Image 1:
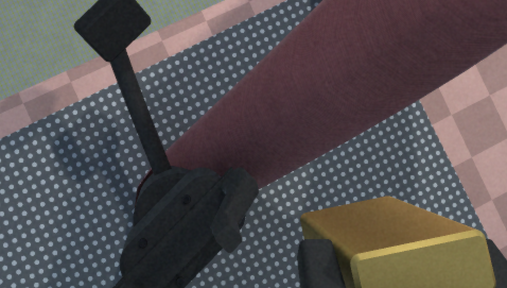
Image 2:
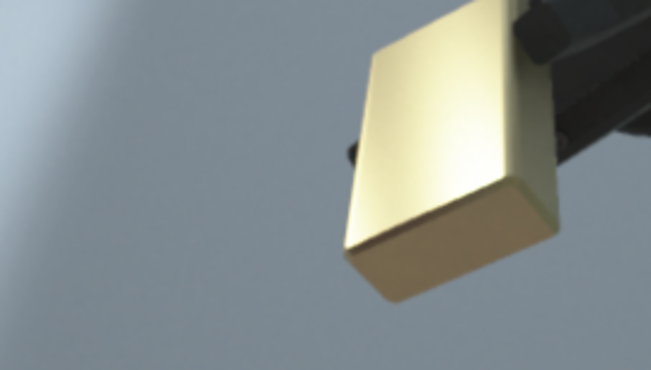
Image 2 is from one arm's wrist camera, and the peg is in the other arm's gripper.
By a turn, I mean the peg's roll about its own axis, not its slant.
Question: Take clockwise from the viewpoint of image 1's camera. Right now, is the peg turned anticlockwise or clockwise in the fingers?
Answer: Anticlockwise

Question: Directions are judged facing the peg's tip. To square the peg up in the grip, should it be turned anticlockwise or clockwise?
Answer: Anticlockwise

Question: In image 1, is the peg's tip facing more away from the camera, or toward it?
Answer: Away
